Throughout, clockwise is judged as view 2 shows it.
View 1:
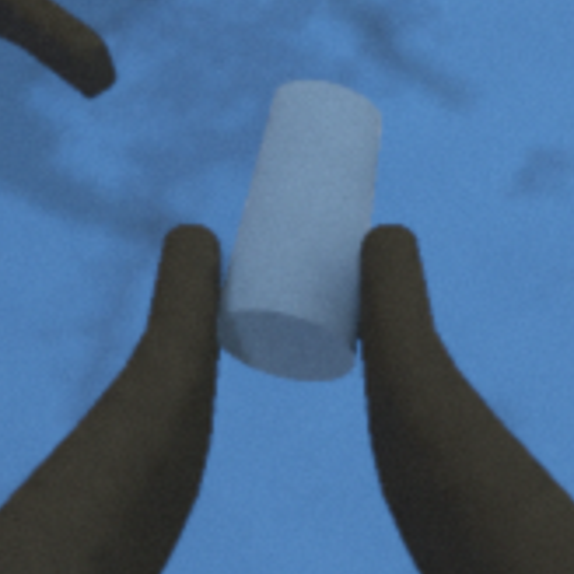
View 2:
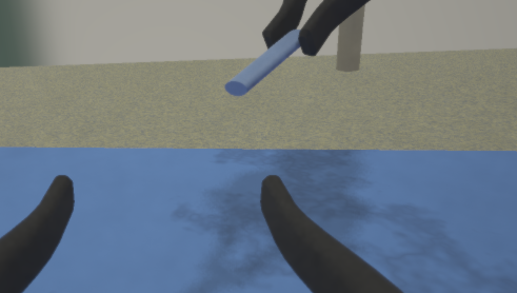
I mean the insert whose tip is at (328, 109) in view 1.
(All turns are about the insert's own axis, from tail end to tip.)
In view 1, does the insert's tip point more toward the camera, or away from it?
away

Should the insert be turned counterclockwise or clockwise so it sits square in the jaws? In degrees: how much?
14 degrees clockwise

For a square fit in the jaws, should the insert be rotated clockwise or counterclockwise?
clockwise
